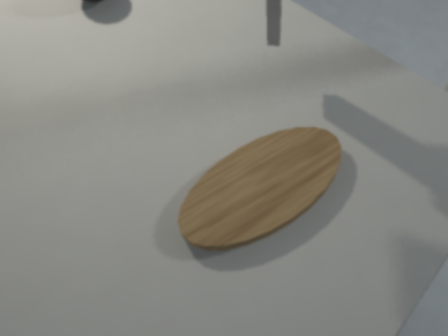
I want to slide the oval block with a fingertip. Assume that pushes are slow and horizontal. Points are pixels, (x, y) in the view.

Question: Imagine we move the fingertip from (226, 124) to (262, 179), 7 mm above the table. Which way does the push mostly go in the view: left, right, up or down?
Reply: down

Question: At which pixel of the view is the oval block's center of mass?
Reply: (263, 184)

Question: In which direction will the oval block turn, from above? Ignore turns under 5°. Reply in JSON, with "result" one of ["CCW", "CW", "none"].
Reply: {"result": "none"}
